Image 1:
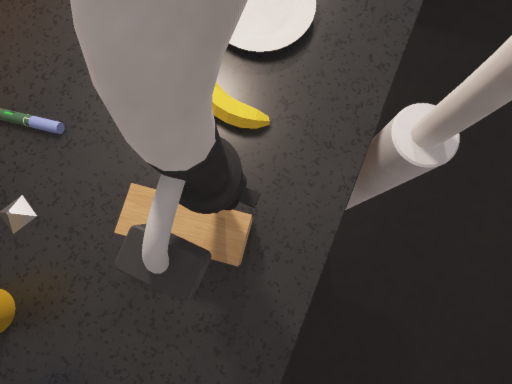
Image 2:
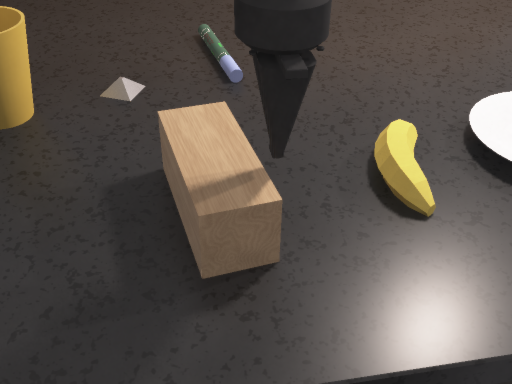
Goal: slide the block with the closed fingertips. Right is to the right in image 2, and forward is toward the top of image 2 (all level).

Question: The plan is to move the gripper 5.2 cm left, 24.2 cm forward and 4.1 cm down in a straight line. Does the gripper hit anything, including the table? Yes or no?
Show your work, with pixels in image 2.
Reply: Path of the gripper's tip: (276, 153) to (222, 60)
Height above the table: 7.1 cm to 3.0 cm
Nothing is in the way.
Answer: No
